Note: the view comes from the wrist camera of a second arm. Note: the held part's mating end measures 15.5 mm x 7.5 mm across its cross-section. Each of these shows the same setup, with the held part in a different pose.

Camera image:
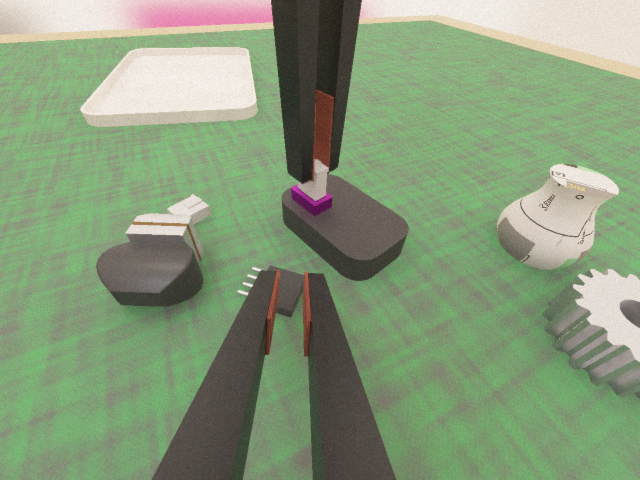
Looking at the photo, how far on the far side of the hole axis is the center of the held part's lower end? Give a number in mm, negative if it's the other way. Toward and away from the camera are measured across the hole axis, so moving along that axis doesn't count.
0.0
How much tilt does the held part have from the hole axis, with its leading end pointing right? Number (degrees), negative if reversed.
0
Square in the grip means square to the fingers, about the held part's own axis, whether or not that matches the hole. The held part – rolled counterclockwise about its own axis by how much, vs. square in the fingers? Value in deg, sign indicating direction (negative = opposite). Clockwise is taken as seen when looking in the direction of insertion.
0
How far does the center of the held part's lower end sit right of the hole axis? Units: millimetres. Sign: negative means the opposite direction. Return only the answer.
0.0
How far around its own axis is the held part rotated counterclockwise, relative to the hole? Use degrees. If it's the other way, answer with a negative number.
0
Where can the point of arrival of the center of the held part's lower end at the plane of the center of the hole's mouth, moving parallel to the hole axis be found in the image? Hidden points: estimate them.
(311, 192)

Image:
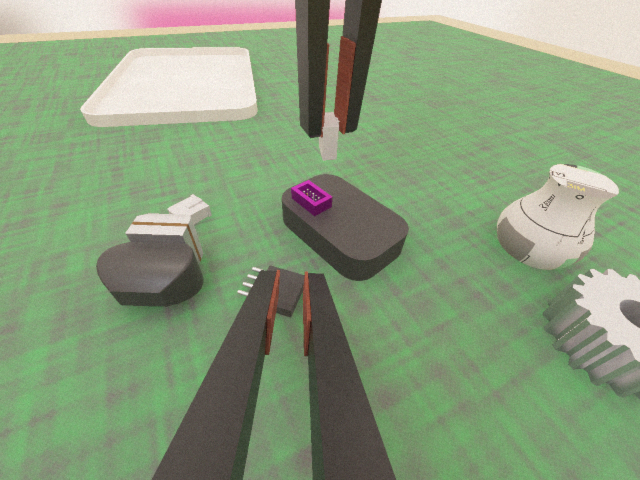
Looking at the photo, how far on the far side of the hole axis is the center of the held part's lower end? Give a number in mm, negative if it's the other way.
+10.1
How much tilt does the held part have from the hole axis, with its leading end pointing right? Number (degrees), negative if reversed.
+2
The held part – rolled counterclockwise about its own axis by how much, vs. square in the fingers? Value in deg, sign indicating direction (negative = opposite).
-15
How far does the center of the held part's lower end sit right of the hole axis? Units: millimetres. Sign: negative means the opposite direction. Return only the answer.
+7.9
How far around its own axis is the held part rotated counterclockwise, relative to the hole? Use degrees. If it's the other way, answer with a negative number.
-34
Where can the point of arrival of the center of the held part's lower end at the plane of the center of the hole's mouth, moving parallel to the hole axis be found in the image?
(325, 182)

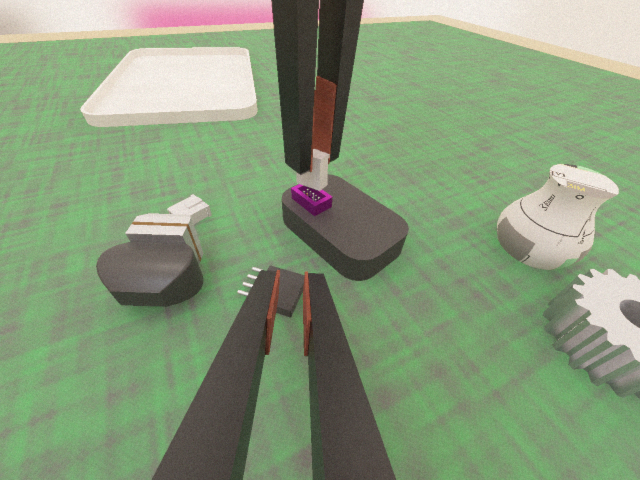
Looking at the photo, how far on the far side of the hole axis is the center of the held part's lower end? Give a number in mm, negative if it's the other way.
0.0
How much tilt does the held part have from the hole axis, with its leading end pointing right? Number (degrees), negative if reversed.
+2
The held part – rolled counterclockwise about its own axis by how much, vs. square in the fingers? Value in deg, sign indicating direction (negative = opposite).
+15
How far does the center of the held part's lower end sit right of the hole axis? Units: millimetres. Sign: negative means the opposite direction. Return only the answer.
+0.1
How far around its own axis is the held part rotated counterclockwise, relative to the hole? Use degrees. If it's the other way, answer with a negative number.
+15
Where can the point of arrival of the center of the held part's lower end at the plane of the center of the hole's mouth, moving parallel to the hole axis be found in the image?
(311, 192)

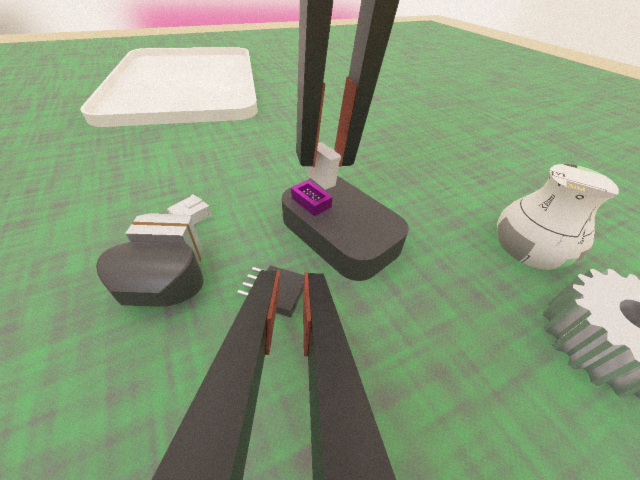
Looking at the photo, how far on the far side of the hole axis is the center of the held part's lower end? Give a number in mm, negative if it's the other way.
+2.6
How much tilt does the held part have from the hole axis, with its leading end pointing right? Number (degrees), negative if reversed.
-5
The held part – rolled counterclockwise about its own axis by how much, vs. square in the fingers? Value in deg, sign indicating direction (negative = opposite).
+26
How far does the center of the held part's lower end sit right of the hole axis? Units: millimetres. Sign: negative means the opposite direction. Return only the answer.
+5.3
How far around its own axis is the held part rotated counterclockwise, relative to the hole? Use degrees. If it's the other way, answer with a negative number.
-3
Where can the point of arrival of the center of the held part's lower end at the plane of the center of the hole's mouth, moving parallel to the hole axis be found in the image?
(320, 190)
